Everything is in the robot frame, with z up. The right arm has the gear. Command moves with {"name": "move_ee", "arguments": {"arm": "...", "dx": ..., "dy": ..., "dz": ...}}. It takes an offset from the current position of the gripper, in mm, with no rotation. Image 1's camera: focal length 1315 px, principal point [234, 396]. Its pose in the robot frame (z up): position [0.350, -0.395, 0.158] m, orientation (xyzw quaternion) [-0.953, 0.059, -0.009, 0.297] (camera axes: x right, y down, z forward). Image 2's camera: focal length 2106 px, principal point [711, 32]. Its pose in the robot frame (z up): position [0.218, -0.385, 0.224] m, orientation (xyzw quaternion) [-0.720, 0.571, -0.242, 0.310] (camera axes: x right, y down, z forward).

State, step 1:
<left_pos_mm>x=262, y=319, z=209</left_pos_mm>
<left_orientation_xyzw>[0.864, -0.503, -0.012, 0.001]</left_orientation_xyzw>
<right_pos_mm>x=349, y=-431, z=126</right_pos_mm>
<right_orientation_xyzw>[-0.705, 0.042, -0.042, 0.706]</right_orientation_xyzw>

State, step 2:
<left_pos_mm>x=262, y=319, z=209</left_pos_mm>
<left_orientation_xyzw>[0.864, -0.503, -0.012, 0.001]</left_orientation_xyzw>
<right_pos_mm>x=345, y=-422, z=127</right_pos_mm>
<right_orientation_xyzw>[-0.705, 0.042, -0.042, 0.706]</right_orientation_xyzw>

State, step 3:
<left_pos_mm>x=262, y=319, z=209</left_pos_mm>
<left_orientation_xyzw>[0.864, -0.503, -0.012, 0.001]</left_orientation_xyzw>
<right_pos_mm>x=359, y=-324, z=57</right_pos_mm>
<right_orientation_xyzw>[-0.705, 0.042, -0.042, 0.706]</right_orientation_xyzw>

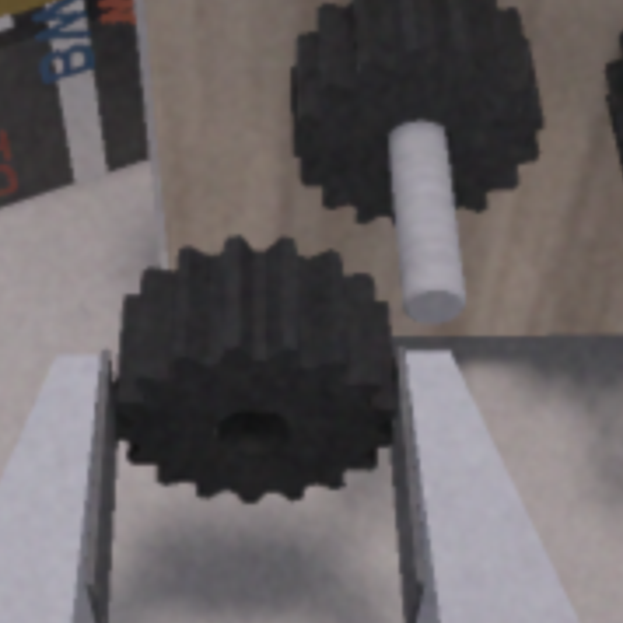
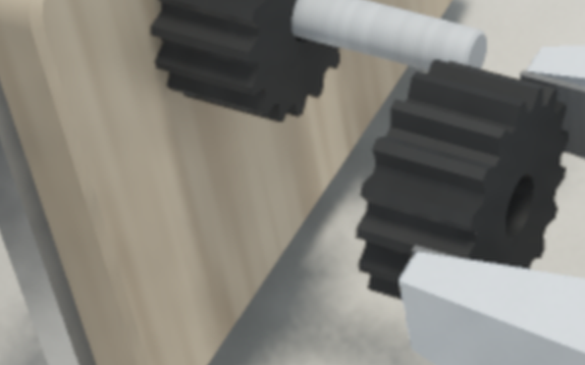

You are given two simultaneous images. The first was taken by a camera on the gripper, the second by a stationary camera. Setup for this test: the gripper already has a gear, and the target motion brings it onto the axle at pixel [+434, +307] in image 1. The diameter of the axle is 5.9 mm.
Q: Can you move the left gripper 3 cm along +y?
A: {"name": "move_ee", "arguments": {"arm": "left", "dx": 0, "dy": 30, "dz": 0}}
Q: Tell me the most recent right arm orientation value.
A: [-0.705, 0.042, -0.042, 0.706]
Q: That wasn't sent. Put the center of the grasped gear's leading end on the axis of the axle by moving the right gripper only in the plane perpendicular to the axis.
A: {"name": "move_ee", "arguments": {"arm": "right", "dx": 17, "dy": -2, "dz": 2}}
